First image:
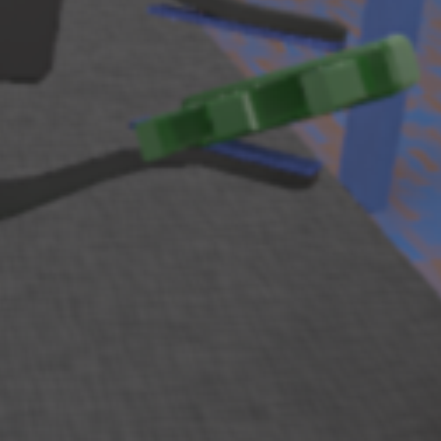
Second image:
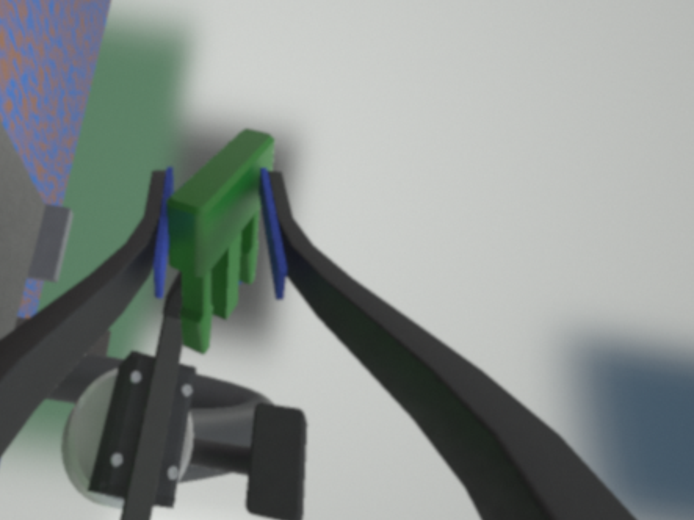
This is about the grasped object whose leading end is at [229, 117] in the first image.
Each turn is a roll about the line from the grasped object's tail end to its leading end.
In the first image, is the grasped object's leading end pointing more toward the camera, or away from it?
toward

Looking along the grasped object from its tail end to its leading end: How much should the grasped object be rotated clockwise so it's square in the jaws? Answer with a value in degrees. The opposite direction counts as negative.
-28

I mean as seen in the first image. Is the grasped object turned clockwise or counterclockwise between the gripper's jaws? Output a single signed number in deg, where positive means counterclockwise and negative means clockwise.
28

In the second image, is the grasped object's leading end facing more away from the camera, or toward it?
away

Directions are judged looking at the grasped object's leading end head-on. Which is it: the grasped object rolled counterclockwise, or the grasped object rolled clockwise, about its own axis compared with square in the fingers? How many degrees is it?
counterclockwise, 28°

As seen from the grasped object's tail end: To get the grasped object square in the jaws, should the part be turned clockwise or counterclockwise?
counterclockwise
